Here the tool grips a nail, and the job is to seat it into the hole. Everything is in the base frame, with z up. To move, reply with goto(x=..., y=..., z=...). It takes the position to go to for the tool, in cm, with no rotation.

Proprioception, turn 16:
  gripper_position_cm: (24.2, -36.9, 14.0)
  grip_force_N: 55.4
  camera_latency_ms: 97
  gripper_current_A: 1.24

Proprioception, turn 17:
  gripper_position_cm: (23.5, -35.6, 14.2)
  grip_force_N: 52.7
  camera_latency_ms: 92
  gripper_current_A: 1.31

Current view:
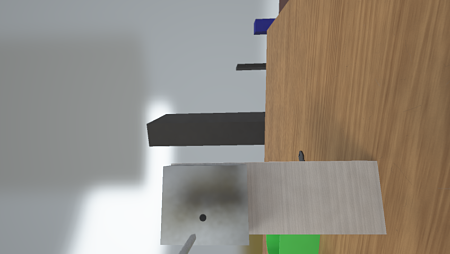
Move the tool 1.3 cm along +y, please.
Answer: goto(x=23.5, y=-34.3, z=14.2)
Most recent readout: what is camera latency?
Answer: 92 ms
